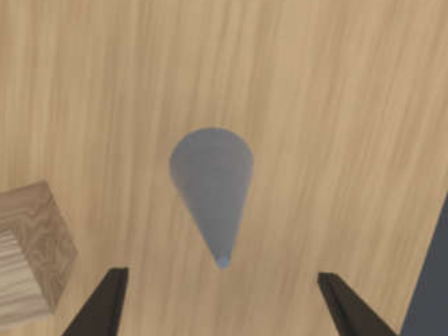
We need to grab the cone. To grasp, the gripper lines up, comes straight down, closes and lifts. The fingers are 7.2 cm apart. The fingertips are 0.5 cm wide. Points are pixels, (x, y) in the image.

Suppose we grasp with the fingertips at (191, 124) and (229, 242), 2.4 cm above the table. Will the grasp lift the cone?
Yes.
